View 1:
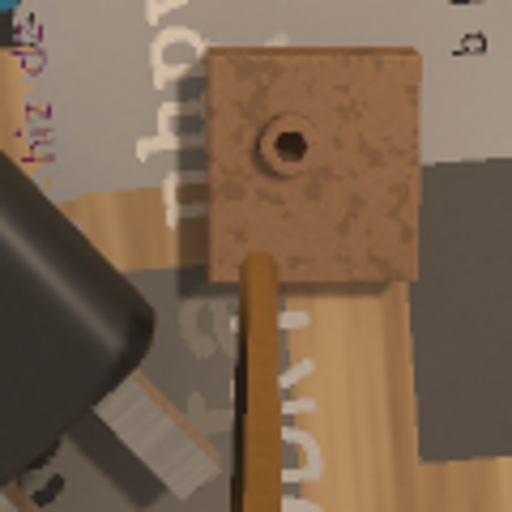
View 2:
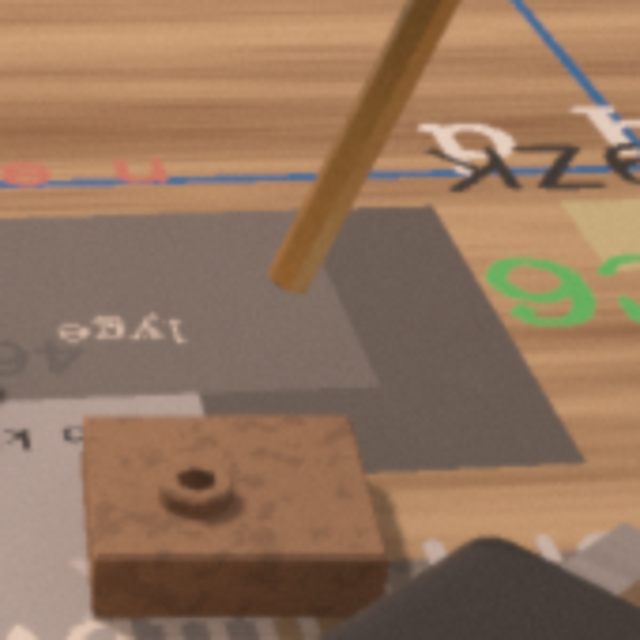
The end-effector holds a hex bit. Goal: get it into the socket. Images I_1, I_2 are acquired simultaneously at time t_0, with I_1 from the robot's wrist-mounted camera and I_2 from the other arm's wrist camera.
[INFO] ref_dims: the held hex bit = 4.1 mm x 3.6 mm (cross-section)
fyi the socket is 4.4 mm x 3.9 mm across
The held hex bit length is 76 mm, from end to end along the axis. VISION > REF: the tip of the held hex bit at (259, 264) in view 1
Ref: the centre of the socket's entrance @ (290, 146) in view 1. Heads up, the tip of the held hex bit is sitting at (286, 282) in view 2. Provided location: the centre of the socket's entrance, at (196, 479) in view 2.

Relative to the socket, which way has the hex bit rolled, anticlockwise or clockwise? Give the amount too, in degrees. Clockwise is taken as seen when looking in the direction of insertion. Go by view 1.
Can't tell exactly from this view: probably between 24° clockwise and 6° anticlockwise. I'd look again from closer, or from another side.

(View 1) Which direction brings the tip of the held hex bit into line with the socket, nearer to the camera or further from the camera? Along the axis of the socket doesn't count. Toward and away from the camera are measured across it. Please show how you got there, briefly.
View 1: tip at (259, 264), socket at (290, 146)
View 2: tip at (286, 282), socket at (196, 479)
Let g be the gap along the axis, d the offset away from view 1's camera, and s the offset to the right in view 1
s ≈ -4.9 mm
In view 1 it looks 11.2 mm out along the axis: 0.25 g + 0.97 d + 0.06 s = 11.2
In view 2 it looks 18.4 mm out along the axis: 0.84 g + 0.13 d + 0.53 s = 18.4
Solving: g = 24.1 mm, d = 5.6 mm
So: Nearer

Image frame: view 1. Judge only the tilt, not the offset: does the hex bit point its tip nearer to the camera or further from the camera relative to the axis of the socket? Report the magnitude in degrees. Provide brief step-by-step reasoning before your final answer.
Tip at (259, 264)
20 mm back along its center line: (257, 411)
If it were straight, that would be at (264, 341)
The difference has a component of 74.0 px further from the camera
At about 10.85 px/mm, that's 74.0 / 10.85 = 6.8 mm
Its back end leans asin(6.8 / 20) = 20° that way, so its tip points nearer to the camera
So: 20° nearer

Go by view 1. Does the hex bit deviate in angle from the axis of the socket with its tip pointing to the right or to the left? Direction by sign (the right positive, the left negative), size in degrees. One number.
4
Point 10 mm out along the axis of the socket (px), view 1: (294, 168)
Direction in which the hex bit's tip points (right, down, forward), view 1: [0.01, -0.46, 0.89]
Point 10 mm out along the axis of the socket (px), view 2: (203, 393)
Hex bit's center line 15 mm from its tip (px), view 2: (361, 139)
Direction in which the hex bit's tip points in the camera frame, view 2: [-0.38, 0.73, 0.57]
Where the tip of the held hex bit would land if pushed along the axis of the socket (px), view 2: (264, 503)
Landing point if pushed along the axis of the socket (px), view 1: (255, 198)
